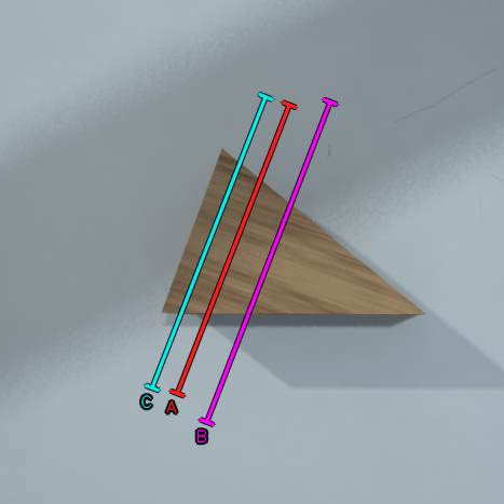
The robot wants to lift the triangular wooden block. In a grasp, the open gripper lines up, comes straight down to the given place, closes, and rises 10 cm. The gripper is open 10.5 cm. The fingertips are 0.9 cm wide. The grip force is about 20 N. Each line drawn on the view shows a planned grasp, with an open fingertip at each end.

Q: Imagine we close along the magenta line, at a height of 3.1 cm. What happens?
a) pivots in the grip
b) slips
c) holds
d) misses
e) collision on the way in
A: c
